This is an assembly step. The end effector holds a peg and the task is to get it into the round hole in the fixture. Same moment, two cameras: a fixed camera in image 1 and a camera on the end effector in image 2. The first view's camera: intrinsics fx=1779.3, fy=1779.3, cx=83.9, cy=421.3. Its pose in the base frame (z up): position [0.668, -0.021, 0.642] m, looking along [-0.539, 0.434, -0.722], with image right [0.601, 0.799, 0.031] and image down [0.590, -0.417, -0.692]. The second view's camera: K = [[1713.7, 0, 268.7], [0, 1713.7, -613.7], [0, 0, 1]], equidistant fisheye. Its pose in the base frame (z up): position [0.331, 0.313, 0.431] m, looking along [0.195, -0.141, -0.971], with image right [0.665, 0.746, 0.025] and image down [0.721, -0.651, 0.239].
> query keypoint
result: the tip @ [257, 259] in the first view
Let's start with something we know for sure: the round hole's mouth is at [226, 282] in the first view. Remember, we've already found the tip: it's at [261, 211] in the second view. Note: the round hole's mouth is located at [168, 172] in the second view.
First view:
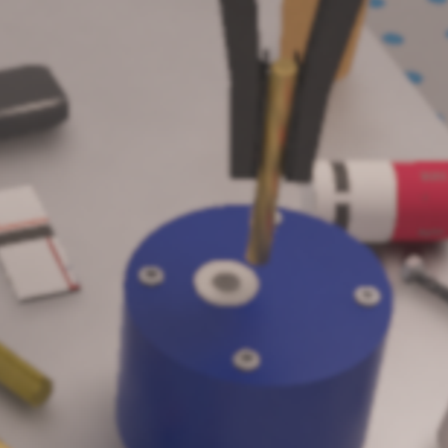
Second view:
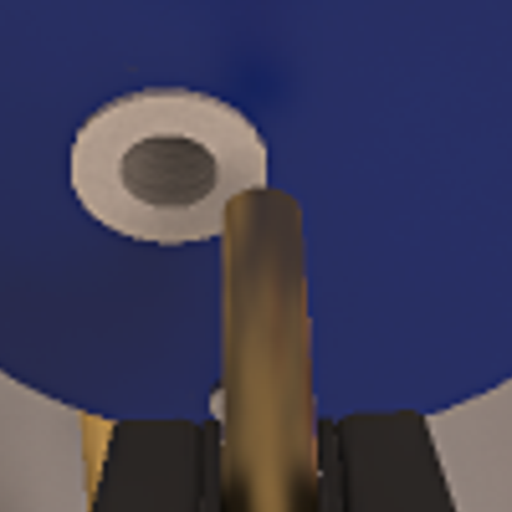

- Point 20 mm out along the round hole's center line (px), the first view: [232, 226]
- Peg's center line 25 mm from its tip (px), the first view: [267, 188]
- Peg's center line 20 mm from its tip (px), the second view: [267, 380]
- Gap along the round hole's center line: 0.75 cm
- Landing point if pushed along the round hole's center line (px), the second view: [259, 156]
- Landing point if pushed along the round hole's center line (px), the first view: [255, 280]
